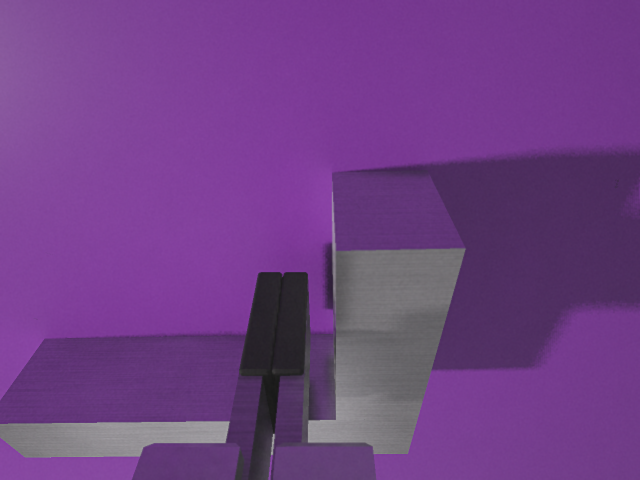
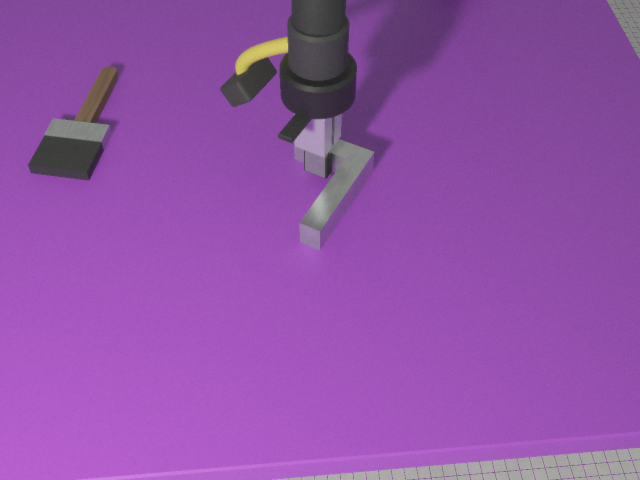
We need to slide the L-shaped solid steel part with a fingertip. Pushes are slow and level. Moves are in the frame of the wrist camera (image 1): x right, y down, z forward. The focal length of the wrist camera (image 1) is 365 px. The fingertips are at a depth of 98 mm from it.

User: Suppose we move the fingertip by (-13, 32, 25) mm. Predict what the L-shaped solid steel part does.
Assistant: It slides along with almost no turn.

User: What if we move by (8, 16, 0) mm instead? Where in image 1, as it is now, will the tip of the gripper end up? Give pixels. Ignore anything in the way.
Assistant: (317, 365)

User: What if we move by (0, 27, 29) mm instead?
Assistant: (294, 367)

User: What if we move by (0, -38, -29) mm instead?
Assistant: (272, 132)

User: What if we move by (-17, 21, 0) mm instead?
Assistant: (221, 384)
